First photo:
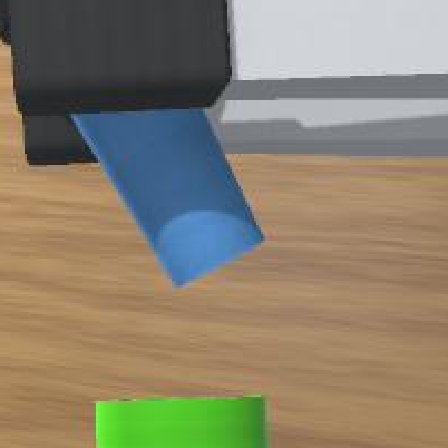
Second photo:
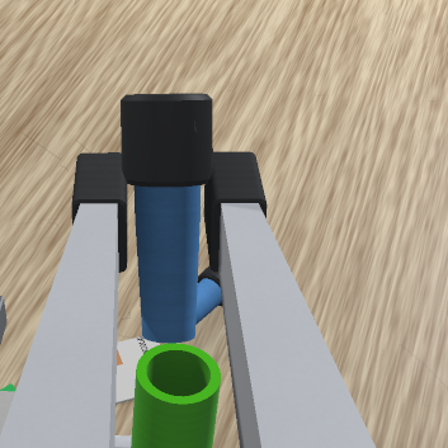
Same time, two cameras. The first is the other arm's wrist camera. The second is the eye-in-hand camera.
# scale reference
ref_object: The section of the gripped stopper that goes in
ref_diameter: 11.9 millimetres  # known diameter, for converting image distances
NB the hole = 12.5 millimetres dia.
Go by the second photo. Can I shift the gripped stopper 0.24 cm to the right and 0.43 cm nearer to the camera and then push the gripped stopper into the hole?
No. That move goes the wrong way. Tilt the gripped stopper's tail end 5.7° to the right and 26.1° nearer to the camera, pivoting on its tip. Move the gripped stopper 0.24 cm to the right and 0.43 cm further from the camera. Then guide it straight in.
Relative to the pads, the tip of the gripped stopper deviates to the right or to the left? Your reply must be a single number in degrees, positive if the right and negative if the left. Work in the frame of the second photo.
0.2
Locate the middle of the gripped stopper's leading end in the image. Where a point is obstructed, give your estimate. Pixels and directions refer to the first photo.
(220, 264)
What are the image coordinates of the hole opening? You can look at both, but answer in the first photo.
(179, 398)
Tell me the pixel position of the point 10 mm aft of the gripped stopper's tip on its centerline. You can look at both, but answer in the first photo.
(170, 173)
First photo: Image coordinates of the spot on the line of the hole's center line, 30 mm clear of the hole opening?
(167, 98)
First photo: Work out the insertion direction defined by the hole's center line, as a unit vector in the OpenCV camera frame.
[0.03, 0.99, -0.11]
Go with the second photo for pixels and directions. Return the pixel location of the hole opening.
(178, 372)
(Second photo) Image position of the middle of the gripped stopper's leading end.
(168, 335)
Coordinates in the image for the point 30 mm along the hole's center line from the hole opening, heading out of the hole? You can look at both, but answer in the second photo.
(190, 246)
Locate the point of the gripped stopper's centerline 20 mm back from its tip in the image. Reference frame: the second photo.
(167, 227)
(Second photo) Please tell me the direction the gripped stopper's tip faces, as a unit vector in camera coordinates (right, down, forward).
[0.01, 1.00, 0.03]
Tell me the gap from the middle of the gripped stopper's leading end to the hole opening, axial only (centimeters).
1.27
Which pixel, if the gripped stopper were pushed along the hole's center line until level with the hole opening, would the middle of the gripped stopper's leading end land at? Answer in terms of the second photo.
(164, 387)
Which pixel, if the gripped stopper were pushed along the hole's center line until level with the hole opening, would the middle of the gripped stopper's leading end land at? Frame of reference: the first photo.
(226, 397)
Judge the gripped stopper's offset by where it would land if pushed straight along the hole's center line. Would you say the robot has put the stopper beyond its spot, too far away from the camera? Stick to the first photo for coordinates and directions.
No
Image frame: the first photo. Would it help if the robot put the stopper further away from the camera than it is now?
Yes
